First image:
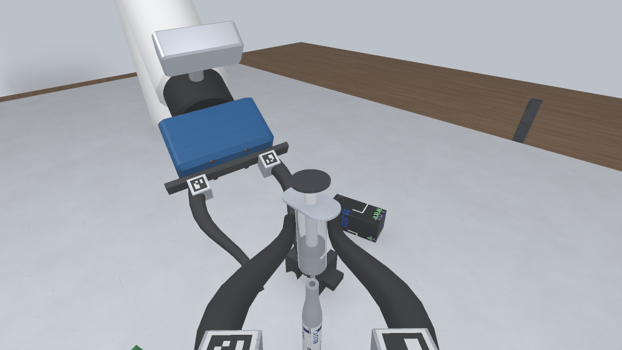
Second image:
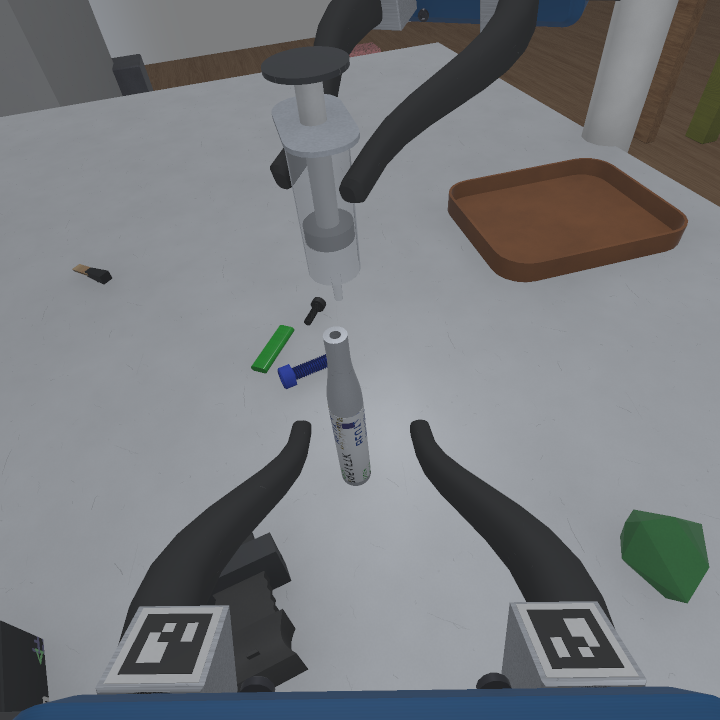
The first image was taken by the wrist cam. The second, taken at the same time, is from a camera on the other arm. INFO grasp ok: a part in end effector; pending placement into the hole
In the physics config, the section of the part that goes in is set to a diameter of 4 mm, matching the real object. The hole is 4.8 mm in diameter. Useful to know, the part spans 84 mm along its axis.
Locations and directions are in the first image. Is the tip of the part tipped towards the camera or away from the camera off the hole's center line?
Towards
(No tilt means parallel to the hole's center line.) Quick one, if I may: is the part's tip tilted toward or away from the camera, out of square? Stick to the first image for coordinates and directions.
Toward
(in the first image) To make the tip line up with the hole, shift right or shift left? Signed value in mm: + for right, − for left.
-0.4
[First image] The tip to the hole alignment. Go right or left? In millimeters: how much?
Left, 0.4 mm
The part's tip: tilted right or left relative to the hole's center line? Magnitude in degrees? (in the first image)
Right, 1 deg
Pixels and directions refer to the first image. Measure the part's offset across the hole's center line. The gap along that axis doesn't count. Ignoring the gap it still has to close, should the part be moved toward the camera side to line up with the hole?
No
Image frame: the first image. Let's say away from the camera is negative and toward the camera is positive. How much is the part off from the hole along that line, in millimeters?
+6.4 mm
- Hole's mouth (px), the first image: (312, 283)
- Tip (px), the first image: (312, 278)
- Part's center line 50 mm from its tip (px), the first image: (311, 225)
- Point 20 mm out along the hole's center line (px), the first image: (312, 266)
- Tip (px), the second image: (338, 298)
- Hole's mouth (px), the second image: (335, 334)
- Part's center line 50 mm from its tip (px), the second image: (322, 181)
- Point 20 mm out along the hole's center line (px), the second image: (329, 297)
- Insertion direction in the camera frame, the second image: [0.07, 0.68, 0.73]
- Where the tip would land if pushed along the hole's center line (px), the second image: (342, 325)
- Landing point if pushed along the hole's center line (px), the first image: (312, 291)
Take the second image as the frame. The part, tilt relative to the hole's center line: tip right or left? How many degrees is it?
0 deg
